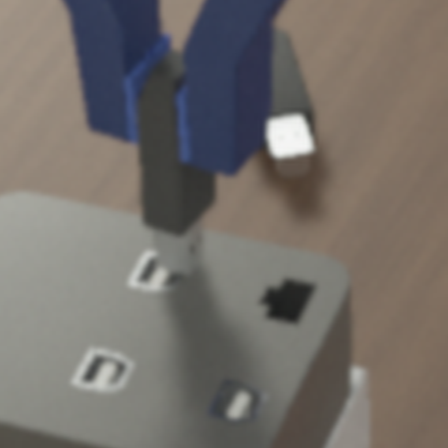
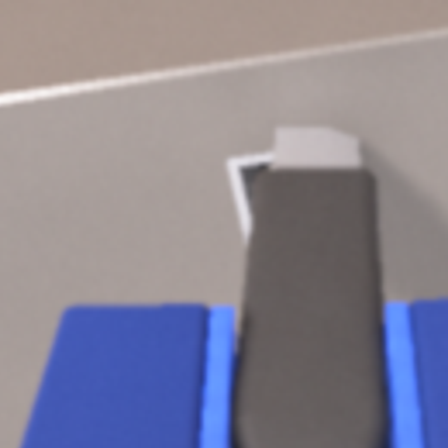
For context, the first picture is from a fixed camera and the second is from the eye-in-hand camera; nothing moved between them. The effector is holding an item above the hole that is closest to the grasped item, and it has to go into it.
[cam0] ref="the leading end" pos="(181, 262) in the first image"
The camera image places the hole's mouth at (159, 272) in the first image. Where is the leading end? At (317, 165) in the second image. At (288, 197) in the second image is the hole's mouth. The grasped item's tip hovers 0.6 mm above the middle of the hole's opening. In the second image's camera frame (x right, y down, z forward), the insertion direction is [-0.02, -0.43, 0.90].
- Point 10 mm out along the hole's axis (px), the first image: (156, 234)
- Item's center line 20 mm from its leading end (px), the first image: (178, 179)
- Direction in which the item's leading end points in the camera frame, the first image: [0.08, 0.76, 0.65]
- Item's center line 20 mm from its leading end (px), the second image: (315, 302)
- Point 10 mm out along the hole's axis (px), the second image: (288, 270)
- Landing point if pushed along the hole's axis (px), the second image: (317, 161)
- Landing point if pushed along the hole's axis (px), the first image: (181, 264)
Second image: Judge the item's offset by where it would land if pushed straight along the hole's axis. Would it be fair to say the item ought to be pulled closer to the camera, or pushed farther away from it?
pushed
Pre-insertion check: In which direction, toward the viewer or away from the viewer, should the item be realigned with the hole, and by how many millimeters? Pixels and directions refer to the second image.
Away from the viewer, 4 mm
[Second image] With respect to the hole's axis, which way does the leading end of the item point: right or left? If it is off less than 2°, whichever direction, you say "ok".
ok
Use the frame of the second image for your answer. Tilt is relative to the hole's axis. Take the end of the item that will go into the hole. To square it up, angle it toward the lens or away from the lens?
Toward the lens
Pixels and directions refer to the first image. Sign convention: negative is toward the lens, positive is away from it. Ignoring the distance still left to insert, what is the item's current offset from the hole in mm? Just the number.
2
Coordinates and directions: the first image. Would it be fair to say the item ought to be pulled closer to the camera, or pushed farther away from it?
pulled
